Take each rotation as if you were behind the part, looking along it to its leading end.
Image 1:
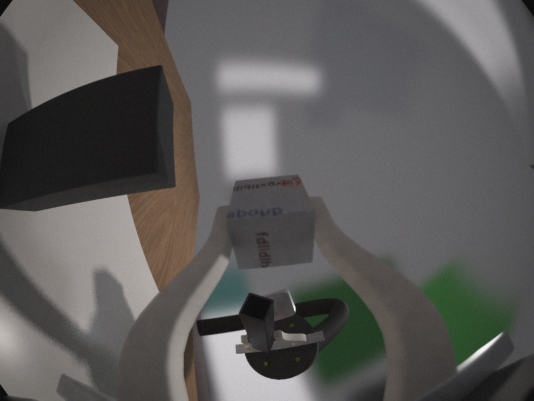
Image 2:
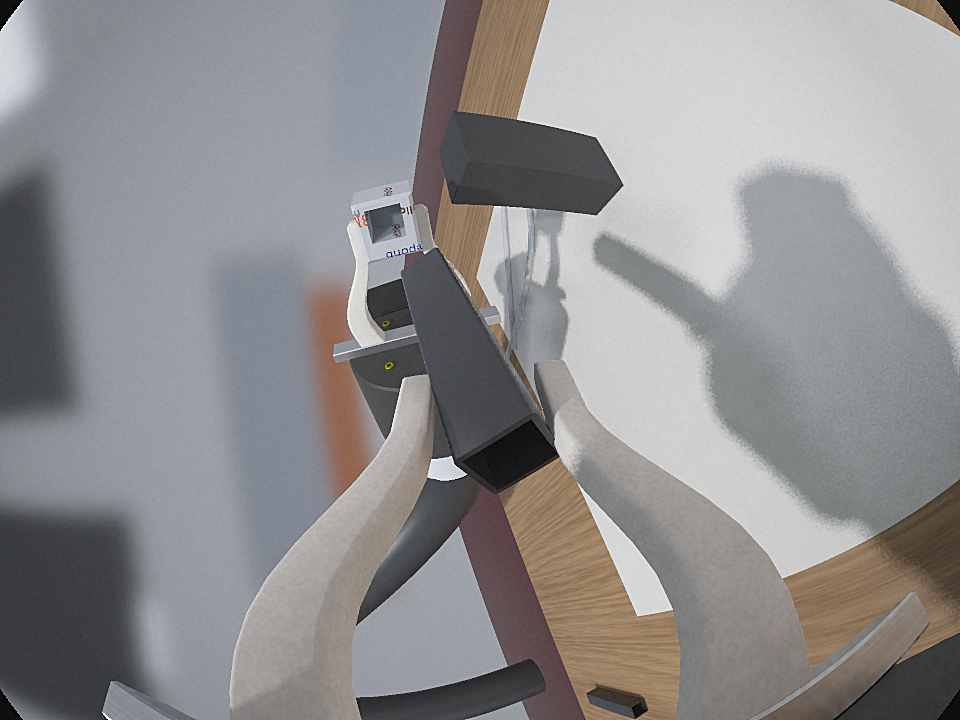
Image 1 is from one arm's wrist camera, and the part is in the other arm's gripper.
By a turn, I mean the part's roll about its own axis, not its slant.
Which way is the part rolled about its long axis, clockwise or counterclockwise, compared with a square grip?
Counterclockwise
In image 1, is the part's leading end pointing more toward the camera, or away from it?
Toward
